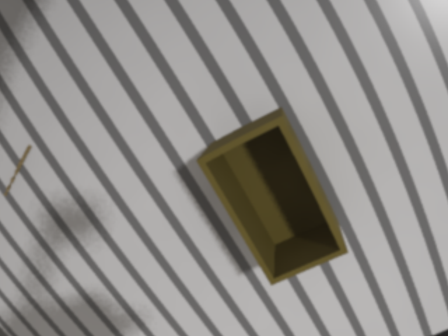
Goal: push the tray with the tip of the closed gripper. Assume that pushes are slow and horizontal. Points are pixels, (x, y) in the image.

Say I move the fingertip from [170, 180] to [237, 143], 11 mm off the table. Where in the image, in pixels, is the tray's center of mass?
[276, 191]

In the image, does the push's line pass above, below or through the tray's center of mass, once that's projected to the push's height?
Above it

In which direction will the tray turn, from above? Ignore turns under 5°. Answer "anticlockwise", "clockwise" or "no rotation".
clockwise
